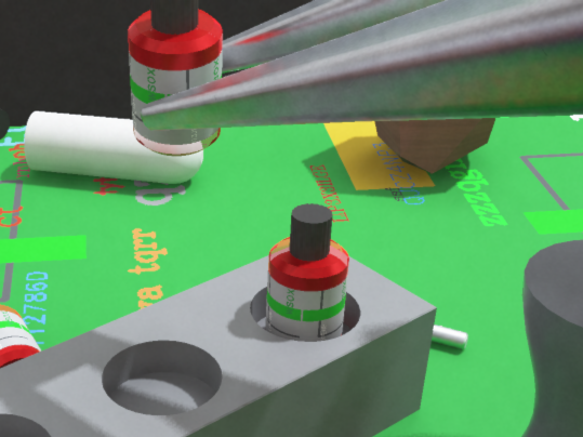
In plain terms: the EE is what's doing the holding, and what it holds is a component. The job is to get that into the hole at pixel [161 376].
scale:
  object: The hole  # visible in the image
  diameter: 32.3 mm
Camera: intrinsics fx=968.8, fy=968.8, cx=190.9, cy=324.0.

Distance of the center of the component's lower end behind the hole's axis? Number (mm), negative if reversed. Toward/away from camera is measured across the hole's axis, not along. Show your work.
Leading end at (177, 136), hole at (161, 376)
Gap along the axis ≈ 55.3 mm
Pushed straight in, it lands at (180, 310)
Its miss has a component of 64.5 px away from the viewer
Scale that way ≈ 2.12 px/mm
Offset = 64.5 / 2.12 = 30.4 mm
So: 30.4
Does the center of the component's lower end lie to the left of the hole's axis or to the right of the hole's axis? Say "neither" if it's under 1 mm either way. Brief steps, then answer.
Leading end at (177, 136), hole at (161, 376)
Gap along the axis ≈ 55.3 mm
Pushed straight in, it lands at (180, 310)
Its miss has a component of 19.8 px to the right
Scale that way ≈ 3.57 px/mm
Offset = 19.8 / 3.57 = 5.5 mm
So: Right
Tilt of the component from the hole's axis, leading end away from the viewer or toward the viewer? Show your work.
Leading end at (177, 136)
30 mm back along its center line: (175, 28)
If it were straight, that would be at (175, 21)
The difference has a component of 5.7 px toward the viewer
At about 1.37 px/mm, that's 5.7 / 1.37 = 4.2 mm
Its upper end leans asin(4.2 / 30) = 8° that way, so its leading end points away from the viewer
So: Away
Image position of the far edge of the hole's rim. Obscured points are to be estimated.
(161, 340)
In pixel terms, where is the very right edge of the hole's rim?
(222, 374)
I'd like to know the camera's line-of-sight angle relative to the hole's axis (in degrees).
52
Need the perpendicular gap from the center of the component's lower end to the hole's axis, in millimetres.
30.9
